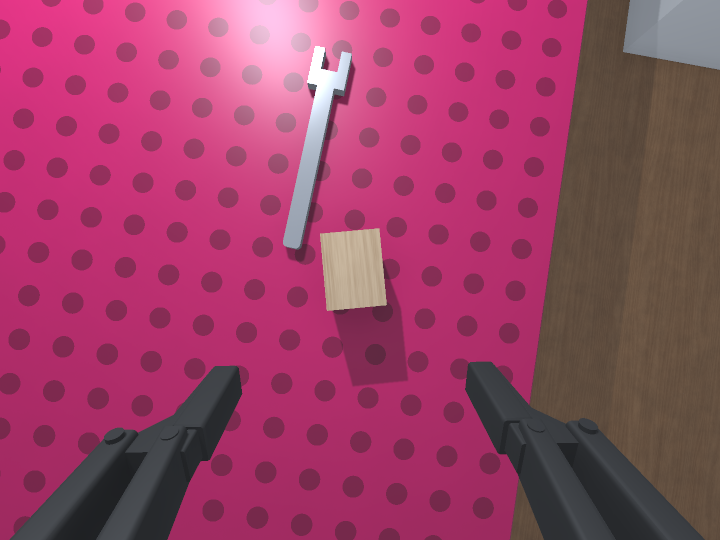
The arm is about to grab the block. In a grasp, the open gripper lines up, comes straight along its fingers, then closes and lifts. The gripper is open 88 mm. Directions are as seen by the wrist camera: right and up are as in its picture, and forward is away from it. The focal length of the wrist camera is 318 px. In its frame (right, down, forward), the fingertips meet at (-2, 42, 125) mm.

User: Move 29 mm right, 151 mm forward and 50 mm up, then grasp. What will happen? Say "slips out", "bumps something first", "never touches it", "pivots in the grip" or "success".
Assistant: bumps something first

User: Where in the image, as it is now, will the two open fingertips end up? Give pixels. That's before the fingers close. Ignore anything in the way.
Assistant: (340, 261) and (441, 260)

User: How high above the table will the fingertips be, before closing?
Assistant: 15 mm

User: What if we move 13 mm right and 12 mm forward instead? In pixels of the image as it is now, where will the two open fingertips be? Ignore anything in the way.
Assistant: (283, 370) and (488, 367)

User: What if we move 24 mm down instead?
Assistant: (241, 441) and (466, 437)

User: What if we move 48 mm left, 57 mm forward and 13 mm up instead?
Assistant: (194, 323) and (349, 321)

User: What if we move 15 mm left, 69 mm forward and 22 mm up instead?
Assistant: (259, 304) and (403, 302)
